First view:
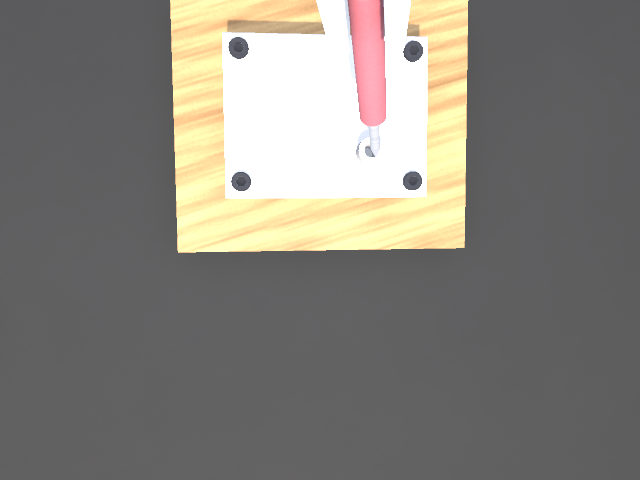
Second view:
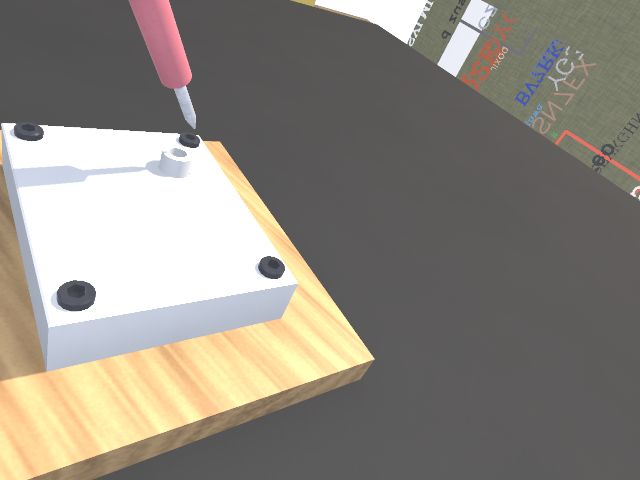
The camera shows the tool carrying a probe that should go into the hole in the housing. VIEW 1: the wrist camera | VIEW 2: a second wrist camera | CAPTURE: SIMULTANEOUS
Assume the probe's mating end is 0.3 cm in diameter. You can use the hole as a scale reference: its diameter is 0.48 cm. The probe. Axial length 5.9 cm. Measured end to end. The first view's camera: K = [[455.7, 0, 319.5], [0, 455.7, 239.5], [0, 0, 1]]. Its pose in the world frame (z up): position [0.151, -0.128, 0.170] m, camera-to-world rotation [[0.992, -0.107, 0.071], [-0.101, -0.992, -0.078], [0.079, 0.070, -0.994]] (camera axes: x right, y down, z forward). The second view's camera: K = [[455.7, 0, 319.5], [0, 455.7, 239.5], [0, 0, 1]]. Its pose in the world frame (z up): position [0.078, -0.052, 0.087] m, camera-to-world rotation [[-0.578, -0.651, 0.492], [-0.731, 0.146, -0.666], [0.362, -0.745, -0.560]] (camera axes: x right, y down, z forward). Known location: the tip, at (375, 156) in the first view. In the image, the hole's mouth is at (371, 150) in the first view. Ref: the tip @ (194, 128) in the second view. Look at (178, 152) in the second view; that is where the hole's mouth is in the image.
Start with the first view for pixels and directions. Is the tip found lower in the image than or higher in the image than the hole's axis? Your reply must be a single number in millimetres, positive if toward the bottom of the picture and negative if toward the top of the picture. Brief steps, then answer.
Tip at (375, 156), hole at (371, 150)
Gap along the axis ≈ 8.2 mm
Pushed straight in, it lands at (370, 159)
Its miss has a component of 9.0 px toward the bottom of the picture
Scale that way ≈ 3.03 px/mm
Offset = 9.0 / 3.03 = 3.0 mm
So: 3.0

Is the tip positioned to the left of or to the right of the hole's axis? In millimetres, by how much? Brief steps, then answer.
Tip at (375, 156), hole at (371, 150)
Gap along the axis ≈ 8.2 mm
Pushed straight in, it lands at (370, 159)
Its miss has a component of 0.6 px to the left
Scale that way ≈ 2.96 px/mm
Offset = 0.6 / 2.96 = 0.2 mm
So: Left, 0.2 mm

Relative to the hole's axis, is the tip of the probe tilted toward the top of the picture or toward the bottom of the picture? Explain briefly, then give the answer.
Tip at (375, 156)
50 mm back along its center line: (366, 18)
If it were straight, that would be at (424, 129)
The difference has a component of 121.1 px toward the top of the picture
At about 4.8 px/mm, that's 121.1 / 4.8 = 25.2 mm
Its rear end leans asin(25.2 / 50) = 30° that way, so its tip points toward the bottom of the picture
So: Down

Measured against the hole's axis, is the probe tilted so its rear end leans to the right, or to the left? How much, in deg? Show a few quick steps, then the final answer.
Tip at (375, 156)
50 mm back along its center line: (366, 18)
If it were straight, that would be at (424, 129)
The difference has a component of 49.5 px to the left
At about 4.61 px/mm, that's 49.5 / 4.61 = 10.7 mm
Its rear end leans asin(10.7 / 50) = 12° that way, so its tip points to the right
So: Left, 12°
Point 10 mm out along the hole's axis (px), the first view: (377, 146)
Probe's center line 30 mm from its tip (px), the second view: (162, 38)
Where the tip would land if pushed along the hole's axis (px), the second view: (188, 153)

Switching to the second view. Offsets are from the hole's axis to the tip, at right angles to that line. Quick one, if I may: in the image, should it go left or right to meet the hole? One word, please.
left

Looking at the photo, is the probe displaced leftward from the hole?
No

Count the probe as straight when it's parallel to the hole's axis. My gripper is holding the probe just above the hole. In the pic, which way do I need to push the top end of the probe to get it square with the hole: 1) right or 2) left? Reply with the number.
1

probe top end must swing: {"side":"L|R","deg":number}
{"side":"R","deg":21}
